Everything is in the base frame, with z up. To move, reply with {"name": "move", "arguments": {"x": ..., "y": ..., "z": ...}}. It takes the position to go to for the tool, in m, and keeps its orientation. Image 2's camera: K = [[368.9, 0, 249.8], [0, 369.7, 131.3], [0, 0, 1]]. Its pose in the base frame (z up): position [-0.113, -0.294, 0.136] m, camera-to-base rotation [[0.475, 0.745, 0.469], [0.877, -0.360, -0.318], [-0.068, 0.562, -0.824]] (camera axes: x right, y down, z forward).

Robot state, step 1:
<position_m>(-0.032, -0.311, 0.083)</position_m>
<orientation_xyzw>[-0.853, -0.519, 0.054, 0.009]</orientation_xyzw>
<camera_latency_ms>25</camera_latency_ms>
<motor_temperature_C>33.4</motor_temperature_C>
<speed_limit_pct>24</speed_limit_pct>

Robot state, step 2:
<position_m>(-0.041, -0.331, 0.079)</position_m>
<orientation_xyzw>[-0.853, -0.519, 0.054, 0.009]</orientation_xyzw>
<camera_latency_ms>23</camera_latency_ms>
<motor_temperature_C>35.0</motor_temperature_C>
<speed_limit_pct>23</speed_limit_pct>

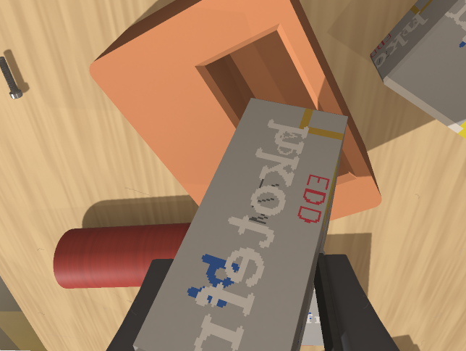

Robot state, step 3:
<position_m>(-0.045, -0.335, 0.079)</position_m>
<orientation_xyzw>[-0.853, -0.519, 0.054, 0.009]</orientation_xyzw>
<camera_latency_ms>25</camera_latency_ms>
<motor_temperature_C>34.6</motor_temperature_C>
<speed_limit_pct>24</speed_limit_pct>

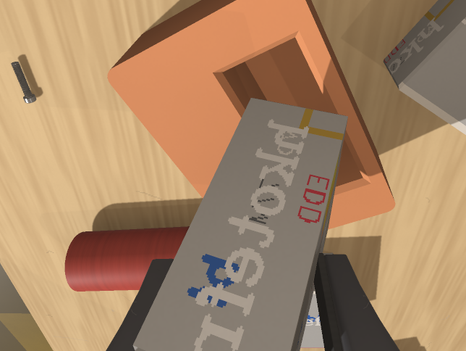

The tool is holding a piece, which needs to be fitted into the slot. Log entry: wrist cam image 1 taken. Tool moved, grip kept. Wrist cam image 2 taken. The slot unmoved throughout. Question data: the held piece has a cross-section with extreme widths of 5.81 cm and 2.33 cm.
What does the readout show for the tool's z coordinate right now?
0.079

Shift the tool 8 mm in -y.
{"name": "move", "arguments": {"x": -0.045, "y": -0.343, "z": 0.079}}

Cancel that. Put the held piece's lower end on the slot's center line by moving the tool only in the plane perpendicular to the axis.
{"name": "move", "arguments": {"x": -0.045, "y": -0.334, "z": 0.079}}
